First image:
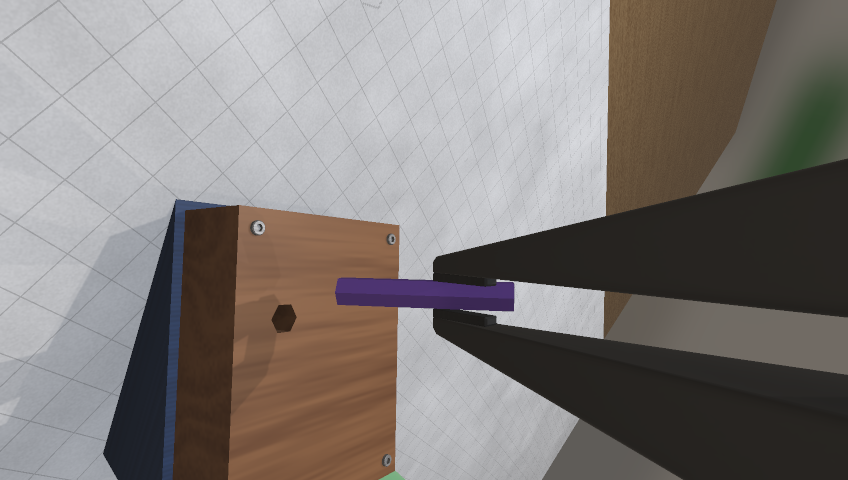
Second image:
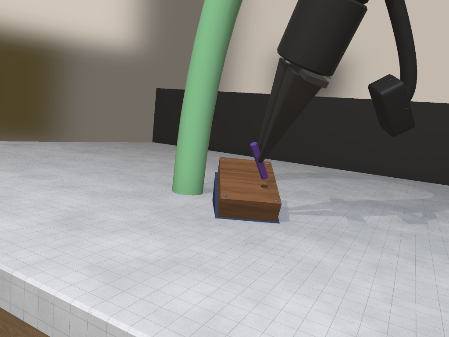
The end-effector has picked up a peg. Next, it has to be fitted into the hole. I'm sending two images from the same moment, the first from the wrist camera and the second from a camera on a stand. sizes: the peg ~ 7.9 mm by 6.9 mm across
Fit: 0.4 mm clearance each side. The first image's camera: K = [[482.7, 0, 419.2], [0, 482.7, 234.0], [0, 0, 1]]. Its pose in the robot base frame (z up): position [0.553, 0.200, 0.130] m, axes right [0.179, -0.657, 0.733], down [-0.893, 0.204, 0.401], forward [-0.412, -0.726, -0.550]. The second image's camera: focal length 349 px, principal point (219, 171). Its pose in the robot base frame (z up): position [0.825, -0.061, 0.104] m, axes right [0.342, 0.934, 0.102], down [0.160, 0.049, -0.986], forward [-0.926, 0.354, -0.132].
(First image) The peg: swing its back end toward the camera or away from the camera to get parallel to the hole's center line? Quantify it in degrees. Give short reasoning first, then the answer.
If it were straight, the peg would be seen about 46° from end-on
It's seen about 72° from end-on
Its back end leans 72 - 46 = 26° away from the camera, so its tip points toward the camera
So: toward, 26°
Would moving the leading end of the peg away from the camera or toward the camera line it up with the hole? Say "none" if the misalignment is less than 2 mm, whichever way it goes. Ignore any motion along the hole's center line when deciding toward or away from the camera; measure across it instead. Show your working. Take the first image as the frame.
The first image: tip at (339, 290), hole at (284, 318)
The second image: tip at (264, 177), hole at (264, 186)
Let g be the gap along the axis, d the offset away from the first image's camera, and s the offset downward in the first image
s ≈ -8.7 mm
In the first image it looks 12.9 mm out along the axis: 0.64 g + 0.77 d + 0.04 s = 12.9
In the second image it looks 9.6 mm out along the axis: 0.83 g - 0.07 d + 0.55 s = 9.6
Solving: g = 17.6 mm, d = 2.6 mm
So: toward
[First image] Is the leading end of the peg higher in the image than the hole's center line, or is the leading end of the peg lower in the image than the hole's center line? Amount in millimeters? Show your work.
Tip at (339, 290), hole at (284, 318)
Gap along the axis ≈ 17.5 mm
Pushed straight in, it lands at (295, 288)
Its miss has a component of 31.1 px up in the image
Scale that way ≈ 3.59 px/mm
Offset = 31.1 / 3.59 = 8.7 mm
So: higher, 8.7 mm
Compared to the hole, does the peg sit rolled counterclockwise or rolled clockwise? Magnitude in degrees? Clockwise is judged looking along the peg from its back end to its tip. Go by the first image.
counterclockwise, 4°
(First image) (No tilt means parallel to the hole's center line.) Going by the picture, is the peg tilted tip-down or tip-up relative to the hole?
tip-down
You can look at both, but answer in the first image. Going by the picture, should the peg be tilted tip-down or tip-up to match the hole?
tip-up
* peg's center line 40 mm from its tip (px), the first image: (492, 296)
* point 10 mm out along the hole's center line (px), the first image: (308, 321)
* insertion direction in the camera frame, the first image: [-0.82, 0.02, 0.58]
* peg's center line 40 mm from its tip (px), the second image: (254, 148)
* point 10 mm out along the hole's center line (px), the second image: (266, 179)
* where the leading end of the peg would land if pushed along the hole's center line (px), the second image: (262, 190)
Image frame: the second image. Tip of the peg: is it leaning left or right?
Right.
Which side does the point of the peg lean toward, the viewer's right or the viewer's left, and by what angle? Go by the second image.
The viewer's right, 26°
